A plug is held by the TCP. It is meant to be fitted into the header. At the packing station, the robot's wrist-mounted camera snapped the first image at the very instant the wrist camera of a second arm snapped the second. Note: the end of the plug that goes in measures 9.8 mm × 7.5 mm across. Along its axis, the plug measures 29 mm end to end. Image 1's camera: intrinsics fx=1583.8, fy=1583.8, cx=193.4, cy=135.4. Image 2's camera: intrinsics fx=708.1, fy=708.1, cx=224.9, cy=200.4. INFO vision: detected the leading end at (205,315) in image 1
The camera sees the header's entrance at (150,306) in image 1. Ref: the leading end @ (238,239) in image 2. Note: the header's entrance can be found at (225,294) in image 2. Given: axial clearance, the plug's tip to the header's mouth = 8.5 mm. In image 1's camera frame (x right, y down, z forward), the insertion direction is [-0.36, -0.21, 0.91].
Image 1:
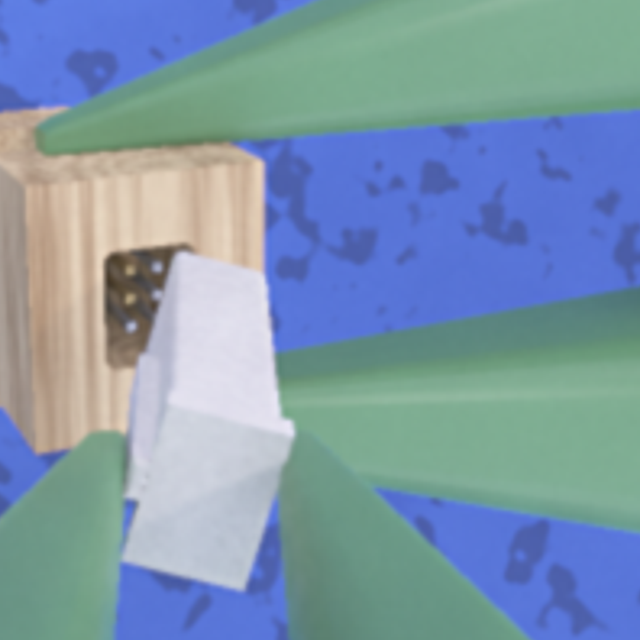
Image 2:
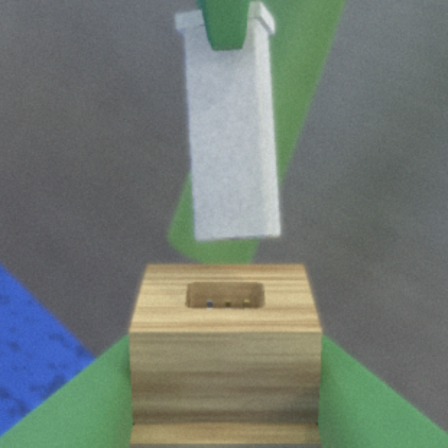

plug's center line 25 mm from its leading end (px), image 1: (206,466)
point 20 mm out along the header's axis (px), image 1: (242,389)
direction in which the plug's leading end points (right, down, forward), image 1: [0.00, -0.28, 0.96]
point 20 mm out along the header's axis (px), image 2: (225,149)
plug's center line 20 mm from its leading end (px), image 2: (229,86)
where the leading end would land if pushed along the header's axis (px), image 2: (238,299)
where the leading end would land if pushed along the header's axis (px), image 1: (168,284)
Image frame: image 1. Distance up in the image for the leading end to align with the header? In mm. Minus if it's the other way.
-2
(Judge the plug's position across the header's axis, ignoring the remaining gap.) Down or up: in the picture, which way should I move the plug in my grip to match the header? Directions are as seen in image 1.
down
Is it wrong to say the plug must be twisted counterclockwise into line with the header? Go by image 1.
No
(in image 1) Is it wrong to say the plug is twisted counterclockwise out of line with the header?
Yes
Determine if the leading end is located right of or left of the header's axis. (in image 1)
right
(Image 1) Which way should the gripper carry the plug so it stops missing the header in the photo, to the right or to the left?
It should carry it to the left.
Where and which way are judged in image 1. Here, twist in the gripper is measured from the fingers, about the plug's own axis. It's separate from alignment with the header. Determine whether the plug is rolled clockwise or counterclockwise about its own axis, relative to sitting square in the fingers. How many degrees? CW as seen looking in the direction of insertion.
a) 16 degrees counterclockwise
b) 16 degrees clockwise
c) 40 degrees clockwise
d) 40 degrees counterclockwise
b
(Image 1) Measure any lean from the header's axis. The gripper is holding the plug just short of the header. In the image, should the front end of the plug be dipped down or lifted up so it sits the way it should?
down
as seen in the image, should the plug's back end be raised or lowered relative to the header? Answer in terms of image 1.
it should be raised.
